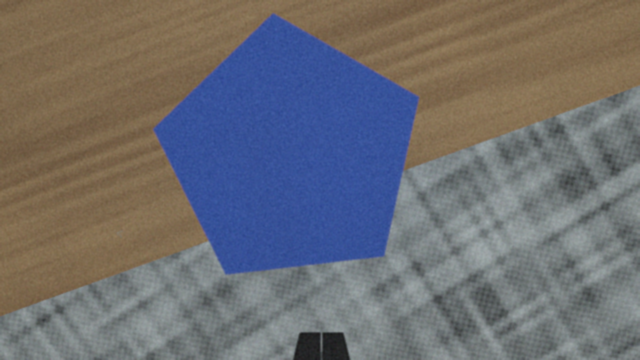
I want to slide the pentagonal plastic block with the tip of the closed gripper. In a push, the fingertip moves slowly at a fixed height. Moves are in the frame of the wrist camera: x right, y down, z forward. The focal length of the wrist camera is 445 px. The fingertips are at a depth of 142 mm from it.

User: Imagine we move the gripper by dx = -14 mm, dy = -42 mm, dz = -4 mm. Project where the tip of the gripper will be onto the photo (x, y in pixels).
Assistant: (277, 216)

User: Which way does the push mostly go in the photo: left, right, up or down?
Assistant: up

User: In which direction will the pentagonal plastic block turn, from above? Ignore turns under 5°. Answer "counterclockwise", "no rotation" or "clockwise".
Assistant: clockwise
